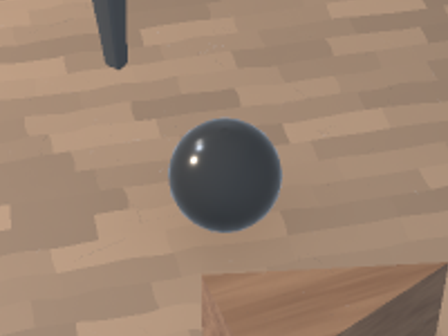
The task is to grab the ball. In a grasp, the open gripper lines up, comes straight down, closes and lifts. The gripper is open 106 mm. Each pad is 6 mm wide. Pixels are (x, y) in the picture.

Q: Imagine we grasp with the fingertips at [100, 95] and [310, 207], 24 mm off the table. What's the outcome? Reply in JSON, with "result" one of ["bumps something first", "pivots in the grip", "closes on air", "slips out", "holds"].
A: {"result": "holds"}
